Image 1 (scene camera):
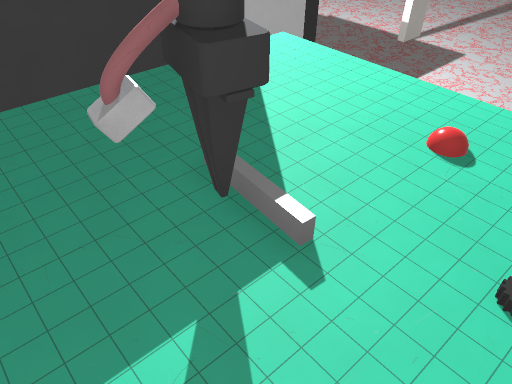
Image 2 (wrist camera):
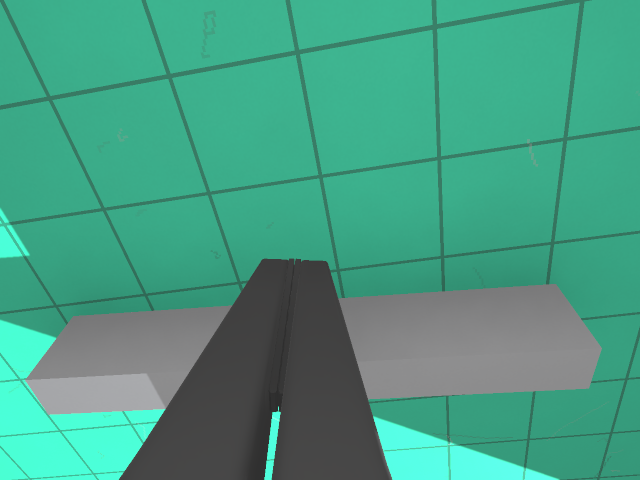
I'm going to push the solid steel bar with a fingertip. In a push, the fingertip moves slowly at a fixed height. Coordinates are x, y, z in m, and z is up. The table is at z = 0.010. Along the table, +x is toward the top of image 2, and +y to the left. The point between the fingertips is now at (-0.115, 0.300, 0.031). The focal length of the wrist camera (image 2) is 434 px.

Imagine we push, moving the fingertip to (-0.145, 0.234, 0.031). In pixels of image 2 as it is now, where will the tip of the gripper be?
(522, 355)

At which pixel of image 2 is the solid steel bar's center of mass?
(304, 348)

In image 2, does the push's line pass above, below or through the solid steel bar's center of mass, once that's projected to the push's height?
Above it

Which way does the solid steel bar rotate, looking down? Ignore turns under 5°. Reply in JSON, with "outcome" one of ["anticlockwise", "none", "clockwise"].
{"outcome": "clockwise"}

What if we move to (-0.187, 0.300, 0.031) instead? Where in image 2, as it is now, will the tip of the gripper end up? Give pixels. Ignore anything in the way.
(301, 437)
